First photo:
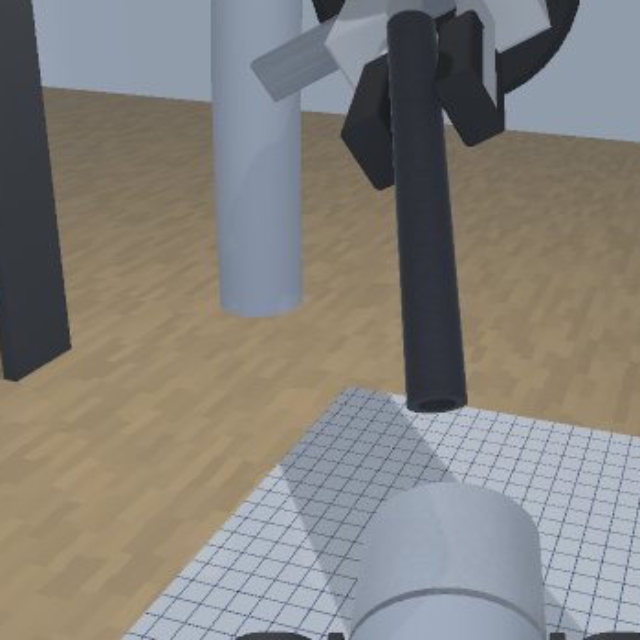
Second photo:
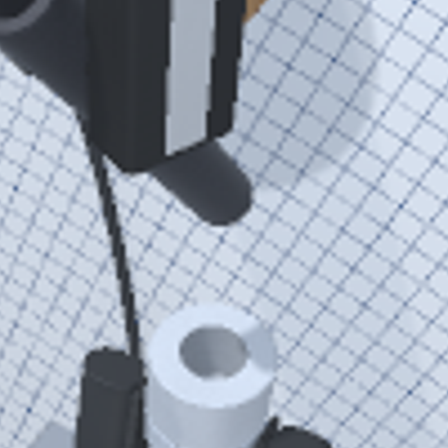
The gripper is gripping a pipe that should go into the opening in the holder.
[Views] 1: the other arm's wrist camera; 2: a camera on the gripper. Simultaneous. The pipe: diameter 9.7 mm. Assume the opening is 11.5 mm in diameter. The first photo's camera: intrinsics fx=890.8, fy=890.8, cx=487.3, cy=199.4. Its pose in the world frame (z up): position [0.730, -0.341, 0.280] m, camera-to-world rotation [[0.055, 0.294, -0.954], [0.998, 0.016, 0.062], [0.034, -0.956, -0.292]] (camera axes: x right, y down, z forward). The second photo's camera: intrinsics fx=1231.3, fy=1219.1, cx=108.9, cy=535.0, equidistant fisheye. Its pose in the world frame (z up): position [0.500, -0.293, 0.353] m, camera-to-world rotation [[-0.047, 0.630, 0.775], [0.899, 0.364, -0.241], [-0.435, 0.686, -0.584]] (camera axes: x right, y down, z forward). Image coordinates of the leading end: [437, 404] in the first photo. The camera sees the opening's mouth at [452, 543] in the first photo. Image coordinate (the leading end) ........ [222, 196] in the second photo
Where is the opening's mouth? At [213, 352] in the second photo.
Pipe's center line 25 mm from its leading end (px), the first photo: [427, 260]
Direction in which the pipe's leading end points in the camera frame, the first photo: [0.10, 0.88, -0.47]
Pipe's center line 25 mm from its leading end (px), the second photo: [173, 146]
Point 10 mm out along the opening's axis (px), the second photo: [218, 315]
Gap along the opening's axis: 31 mm
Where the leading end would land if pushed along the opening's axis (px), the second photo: [208, 322]
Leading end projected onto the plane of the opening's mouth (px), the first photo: [425, 572]
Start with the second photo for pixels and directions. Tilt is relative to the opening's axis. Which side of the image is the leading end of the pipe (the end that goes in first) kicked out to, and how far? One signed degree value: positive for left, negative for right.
-16°
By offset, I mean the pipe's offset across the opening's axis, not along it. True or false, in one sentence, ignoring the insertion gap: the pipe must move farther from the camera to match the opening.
False, it must not move farther from the camera.
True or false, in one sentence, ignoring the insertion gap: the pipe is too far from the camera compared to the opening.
True, it is too far from the camera.
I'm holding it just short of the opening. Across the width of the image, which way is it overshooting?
To the left.
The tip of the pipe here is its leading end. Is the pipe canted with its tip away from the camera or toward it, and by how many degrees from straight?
Tip away from the camera, 30°
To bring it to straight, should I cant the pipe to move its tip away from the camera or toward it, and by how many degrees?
Tip toward the camera, 30°
